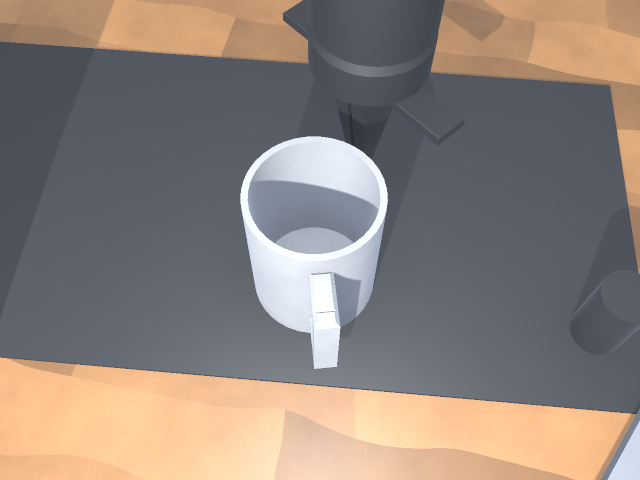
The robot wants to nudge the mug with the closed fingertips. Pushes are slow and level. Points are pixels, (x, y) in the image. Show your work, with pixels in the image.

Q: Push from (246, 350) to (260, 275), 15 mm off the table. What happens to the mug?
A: Center of mass: (315, 256)
Looking along the push, its line passes 31 mm left of the center of mass.
Pushing on the left turns it clockwise.
Answer: It slides, and turns clockwise by about 30° (seen from above).
